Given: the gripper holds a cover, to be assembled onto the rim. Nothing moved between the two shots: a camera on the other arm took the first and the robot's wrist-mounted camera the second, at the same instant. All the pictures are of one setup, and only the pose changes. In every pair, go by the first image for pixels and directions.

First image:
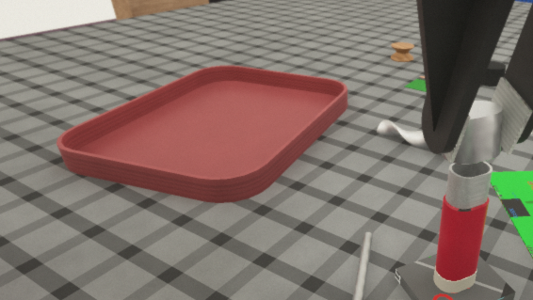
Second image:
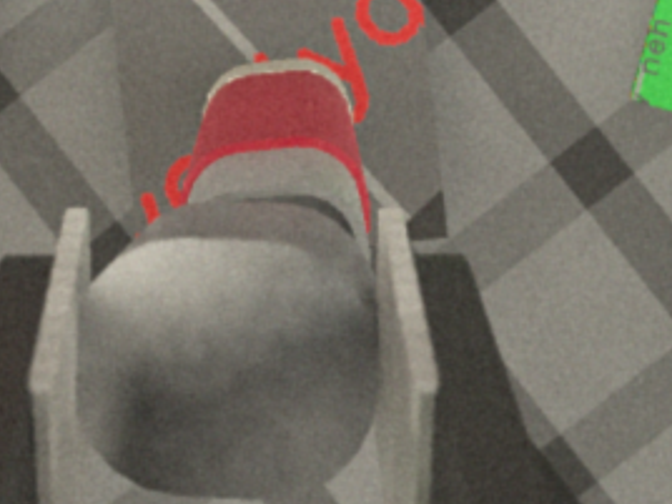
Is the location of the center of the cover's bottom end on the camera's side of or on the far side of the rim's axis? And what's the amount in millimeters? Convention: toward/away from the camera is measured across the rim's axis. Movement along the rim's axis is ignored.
camera's side, 2.5 mm
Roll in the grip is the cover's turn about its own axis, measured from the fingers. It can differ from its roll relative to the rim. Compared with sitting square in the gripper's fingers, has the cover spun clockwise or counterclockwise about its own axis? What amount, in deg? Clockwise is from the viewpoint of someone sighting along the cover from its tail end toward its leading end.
clockwise, 1 deg
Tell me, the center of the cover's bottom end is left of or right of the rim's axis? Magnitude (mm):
left, 0.8 mm

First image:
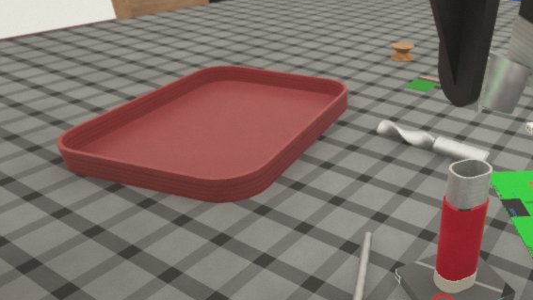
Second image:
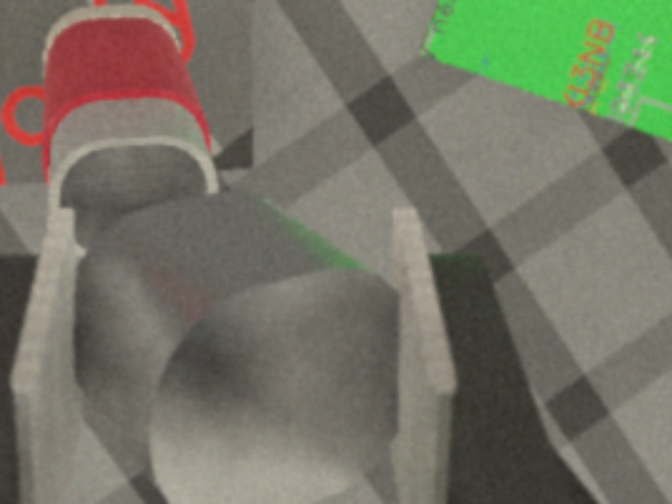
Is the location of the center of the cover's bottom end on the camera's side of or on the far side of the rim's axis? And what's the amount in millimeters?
far side, 2.5 mm
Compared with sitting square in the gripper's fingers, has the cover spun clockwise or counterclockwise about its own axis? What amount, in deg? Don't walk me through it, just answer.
0 deg
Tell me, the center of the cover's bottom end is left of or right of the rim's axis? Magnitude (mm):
right, 1.5 mm
